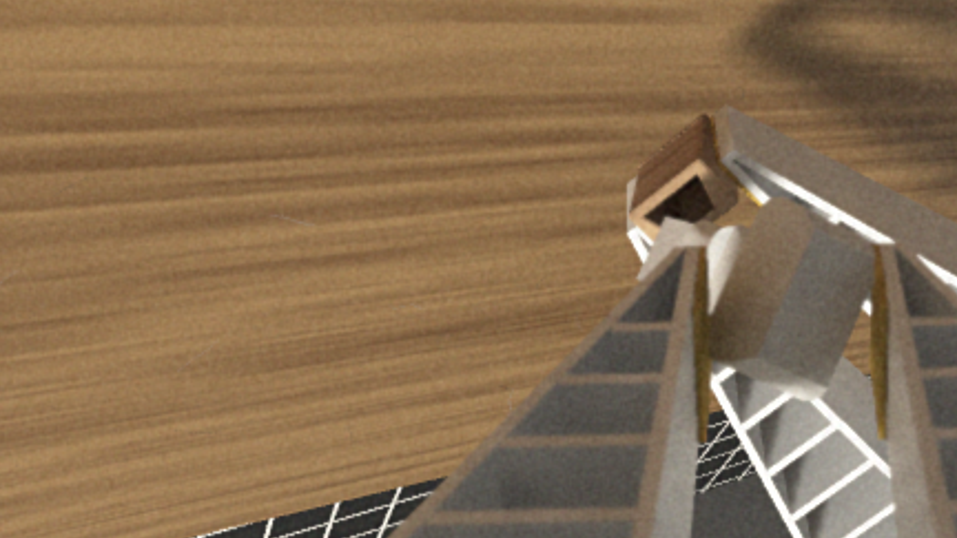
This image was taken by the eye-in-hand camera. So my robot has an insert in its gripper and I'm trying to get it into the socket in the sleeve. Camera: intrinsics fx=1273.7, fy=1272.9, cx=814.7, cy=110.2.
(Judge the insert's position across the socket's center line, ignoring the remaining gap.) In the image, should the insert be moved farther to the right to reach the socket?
Yes

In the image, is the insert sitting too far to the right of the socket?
No

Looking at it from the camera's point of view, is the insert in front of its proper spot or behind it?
behind

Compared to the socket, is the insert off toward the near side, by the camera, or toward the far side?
Toward the far side, 4 mm.

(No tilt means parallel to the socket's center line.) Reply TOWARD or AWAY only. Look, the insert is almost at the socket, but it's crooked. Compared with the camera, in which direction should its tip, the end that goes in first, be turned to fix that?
TOWARD

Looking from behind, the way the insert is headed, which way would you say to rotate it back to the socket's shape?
Clockwise.

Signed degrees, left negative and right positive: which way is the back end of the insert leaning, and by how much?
+18.1°
